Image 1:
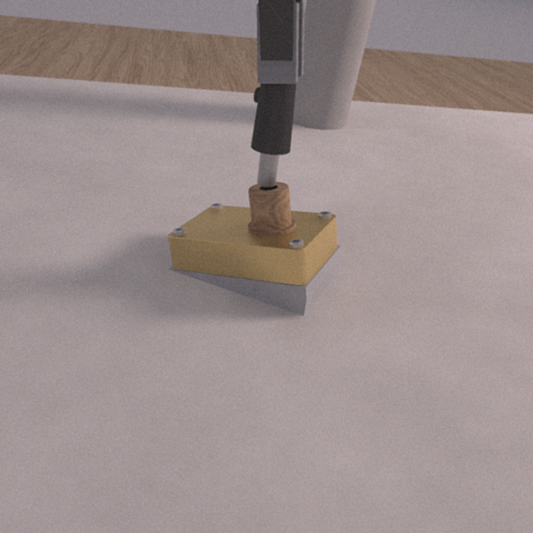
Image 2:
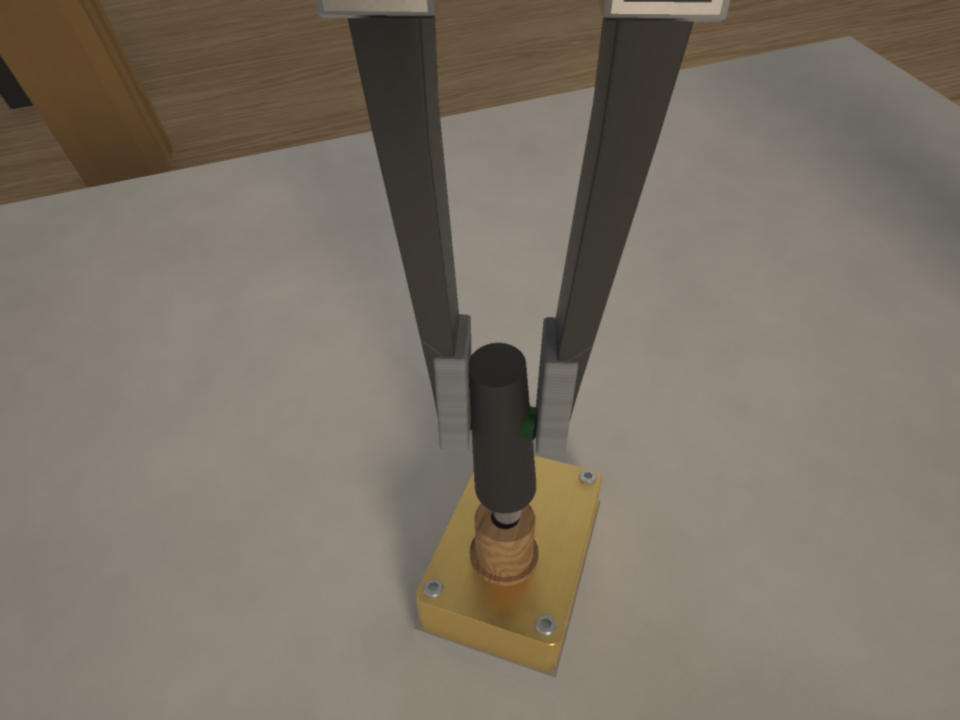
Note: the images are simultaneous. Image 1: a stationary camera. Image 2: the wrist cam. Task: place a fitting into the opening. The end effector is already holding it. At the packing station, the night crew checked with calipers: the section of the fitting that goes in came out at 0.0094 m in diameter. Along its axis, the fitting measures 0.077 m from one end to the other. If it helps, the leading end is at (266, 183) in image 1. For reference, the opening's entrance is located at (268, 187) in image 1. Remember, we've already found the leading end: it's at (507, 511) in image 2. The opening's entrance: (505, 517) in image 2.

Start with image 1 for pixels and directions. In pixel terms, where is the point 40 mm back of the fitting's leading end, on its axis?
(276, 103)

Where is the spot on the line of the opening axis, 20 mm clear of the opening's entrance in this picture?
(265, 147)

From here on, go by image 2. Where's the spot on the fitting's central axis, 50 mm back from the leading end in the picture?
(501, 428)

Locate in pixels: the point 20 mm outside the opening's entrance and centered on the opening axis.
(506, 477)

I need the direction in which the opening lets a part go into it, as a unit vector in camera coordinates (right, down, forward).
[0.01, 0.77, 0.63]

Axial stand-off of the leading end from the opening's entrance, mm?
1.8 mm

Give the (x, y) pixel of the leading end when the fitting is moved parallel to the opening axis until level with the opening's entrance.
(507, 514)

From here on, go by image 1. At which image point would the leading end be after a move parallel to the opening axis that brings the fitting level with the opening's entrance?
(266, 187)

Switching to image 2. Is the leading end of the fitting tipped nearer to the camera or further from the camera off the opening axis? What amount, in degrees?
further, 11.9°

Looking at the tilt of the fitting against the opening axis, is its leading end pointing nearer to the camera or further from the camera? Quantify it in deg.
further, 11.9°

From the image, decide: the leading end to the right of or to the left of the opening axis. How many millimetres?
right, 0.7 mm

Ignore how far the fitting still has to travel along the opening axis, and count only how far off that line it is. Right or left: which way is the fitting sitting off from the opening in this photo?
right

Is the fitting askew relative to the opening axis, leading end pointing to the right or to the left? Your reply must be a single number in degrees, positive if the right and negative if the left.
2.6

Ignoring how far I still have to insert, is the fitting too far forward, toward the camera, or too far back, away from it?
It's too far back.

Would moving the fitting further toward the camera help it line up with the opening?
Yes
